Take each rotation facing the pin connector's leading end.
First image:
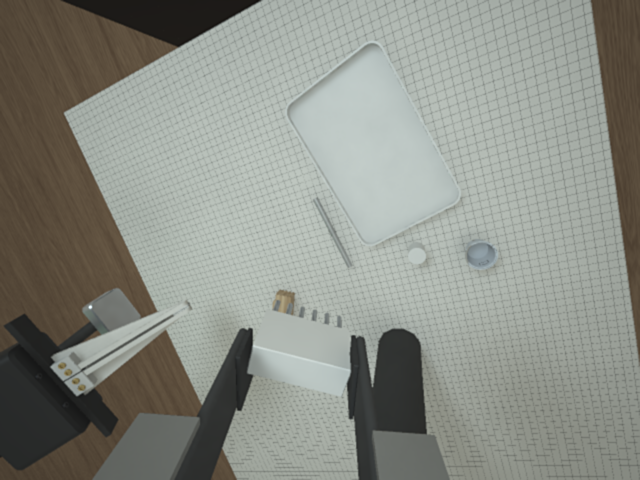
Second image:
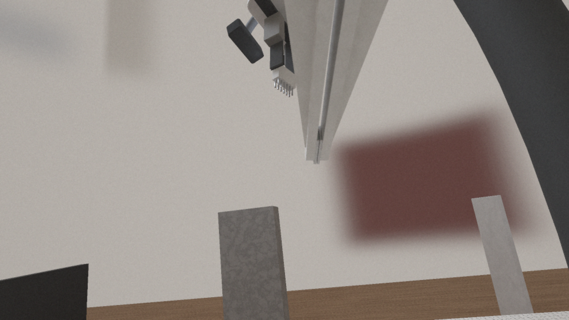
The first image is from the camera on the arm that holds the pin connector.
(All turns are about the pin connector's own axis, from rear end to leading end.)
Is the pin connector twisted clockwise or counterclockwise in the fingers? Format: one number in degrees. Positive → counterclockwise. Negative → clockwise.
+12
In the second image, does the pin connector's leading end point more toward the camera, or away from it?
toward
